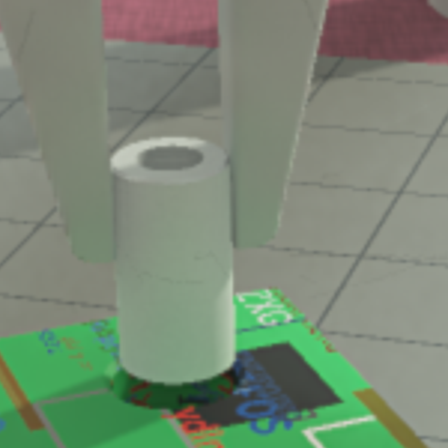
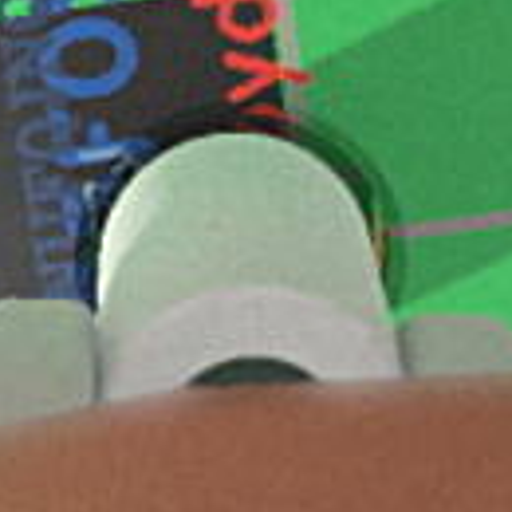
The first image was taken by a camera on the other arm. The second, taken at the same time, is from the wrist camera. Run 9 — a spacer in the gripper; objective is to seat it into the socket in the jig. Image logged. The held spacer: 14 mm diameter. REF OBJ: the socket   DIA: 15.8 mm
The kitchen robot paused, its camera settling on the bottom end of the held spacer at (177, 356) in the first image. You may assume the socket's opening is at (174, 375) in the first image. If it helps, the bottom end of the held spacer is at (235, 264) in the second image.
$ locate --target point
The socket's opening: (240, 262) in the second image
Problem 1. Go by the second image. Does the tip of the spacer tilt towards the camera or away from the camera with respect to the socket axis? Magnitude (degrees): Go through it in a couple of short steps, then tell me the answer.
If it were straight, the spacer would be seen about 17° from end-on
It's seen about 17° from end-on
Its rear end leans 17 - 17 = 0°
Answer: 0 degrees

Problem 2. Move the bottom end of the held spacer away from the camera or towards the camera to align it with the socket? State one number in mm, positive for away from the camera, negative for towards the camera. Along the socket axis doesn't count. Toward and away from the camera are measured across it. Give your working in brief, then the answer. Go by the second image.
The second image: tip at (235, 264), socket at (240, 262)
The first image: tip at (177, 356), socket at (174, 375)
Let g be the gap along the axis, d the offset away from the second image's camera, and s the offset to the right in the second image
s ≈ -0.3 mm
In the second image it looks 0.1 mm out along the axis: 0.3 g + 0.95 d = 0.1
In the first image it looks 2.3 mm out along the axis: 0.89 g + 0.44 d - 0.13 s = 2.3
Solving: g = 2.9 mm, d = -0.8 mm
Answer: 0.8

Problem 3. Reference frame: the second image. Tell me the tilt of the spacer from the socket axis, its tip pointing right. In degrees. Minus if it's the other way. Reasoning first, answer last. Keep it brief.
Tip at (235, 264)
10 mm back along its center line: (241, 326)
If it were straight, that would be at (242, 326)
The difference has a component of 0.7 px left
At about 20.8 px/mm, that's 0.7 / 20.8 = 0.0 mm
Its rear end leans asin(0.0 / 10) = 0° that way
Answer: 0
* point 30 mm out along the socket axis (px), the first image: (163, 143)
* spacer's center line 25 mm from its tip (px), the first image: (169, 162)
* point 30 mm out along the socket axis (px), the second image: (264, 473)
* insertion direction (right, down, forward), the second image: [0.02, -0.35, 0.94]
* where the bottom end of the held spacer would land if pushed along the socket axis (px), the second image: (233, 247)
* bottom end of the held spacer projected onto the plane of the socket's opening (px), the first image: (178, 378)
